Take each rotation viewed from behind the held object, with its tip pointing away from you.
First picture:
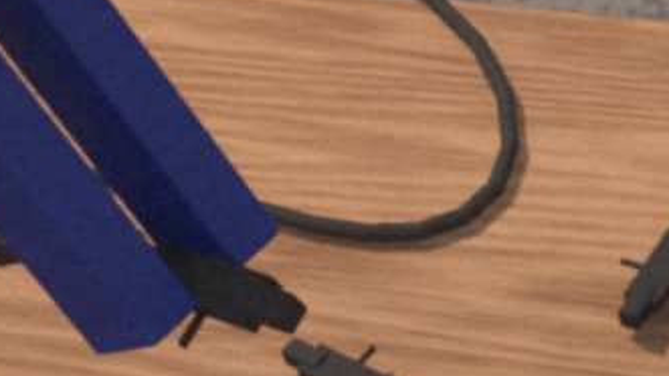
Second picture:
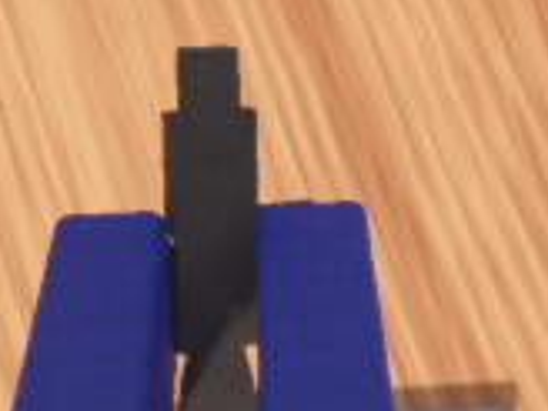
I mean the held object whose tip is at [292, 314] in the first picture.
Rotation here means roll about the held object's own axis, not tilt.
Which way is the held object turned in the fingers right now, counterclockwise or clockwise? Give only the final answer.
clockwise
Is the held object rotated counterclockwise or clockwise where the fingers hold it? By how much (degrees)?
21 degrees clockwise
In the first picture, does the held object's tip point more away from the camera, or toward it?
toward
